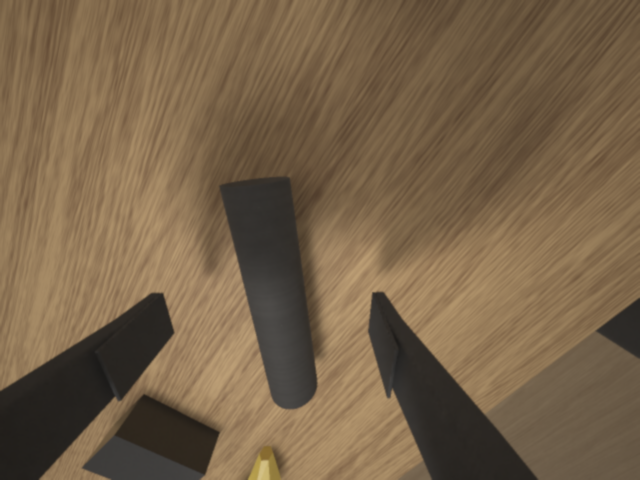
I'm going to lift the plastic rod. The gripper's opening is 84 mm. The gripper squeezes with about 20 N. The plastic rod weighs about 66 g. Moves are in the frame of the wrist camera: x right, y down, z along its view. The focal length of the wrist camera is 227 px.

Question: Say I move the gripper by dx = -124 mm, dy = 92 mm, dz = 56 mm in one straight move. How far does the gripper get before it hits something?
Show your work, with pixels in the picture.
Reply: Path of the gripper's tip: (270, 312) to (104, 423)
Height above the table: 31 mm to 9 mm
After 42 mm, a finger hits the plastic rod at (299, 366).
Answer: About 42 mm
